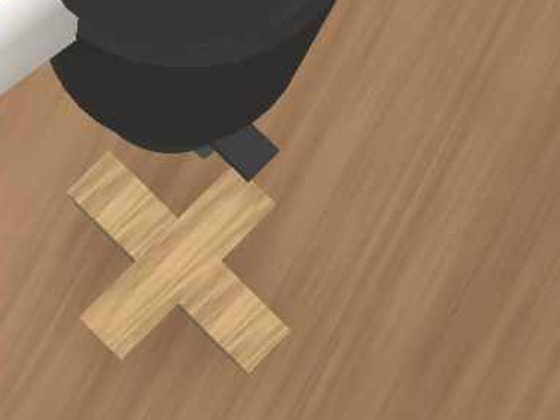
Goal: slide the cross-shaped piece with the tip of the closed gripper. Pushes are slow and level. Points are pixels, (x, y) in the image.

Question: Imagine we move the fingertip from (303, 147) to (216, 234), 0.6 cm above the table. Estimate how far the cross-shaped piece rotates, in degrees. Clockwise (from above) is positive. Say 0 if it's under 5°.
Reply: 0
